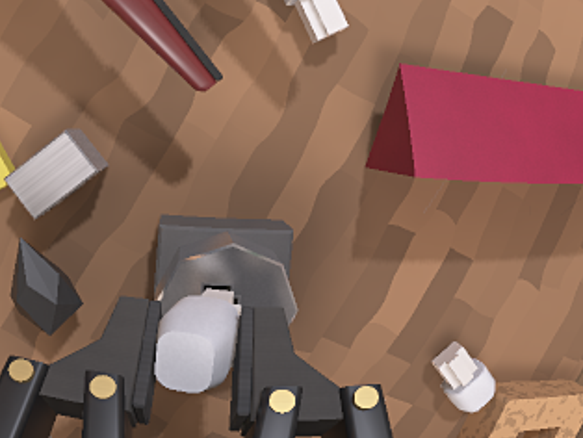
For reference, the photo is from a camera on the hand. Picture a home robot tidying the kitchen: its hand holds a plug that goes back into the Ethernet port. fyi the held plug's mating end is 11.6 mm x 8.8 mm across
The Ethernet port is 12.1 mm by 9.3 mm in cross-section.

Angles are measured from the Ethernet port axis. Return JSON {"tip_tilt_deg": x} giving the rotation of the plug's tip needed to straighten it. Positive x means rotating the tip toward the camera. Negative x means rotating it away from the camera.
{"tip_tilt_deg": 5.7}

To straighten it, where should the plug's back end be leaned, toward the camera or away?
It should be leaned away from the camera.
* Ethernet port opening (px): (215, 306)

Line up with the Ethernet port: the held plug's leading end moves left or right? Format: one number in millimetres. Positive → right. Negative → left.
-0.5
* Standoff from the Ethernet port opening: 9.0 mm
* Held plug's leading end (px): (218, 311)

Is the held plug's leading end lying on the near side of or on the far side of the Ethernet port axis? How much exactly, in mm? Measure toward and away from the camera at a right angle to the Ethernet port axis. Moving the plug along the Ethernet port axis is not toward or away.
Near side, 2.0 mm

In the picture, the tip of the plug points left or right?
right
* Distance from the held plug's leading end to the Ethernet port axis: 2.1 mm
